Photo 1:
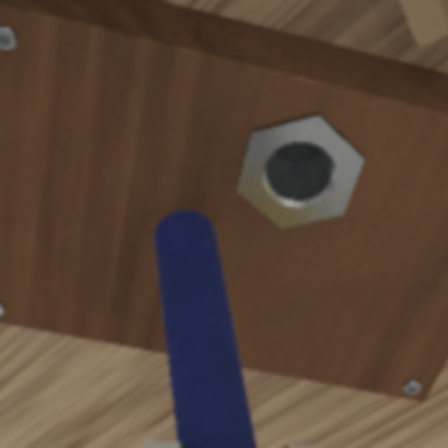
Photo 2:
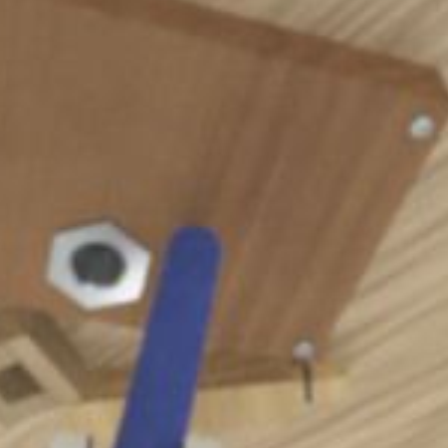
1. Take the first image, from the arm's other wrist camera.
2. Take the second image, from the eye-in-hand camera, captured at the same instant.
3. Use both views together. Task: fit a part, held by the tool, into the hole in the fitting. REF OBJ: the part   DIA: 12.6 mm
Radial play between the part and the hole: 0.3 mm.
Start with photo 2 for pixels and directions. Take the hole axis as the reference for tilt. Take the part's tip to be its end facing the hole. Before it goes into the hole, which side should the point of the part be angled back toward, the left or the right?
It should be angled back toward the left.
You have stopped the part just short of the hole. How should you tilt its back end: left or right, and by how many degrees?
Right, 9°
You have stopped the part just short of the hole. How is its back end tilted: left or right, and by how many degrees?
Left, 9°
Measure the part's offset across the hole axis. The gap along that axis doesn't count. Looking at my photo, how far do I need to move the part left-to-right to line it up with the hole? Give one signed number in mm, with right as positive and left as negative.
-22.8 mm
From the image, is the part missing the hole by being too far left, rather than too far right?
No
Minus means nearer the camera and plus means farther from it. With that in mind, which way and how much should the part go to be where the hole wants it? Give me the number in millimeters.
+11.1 mm
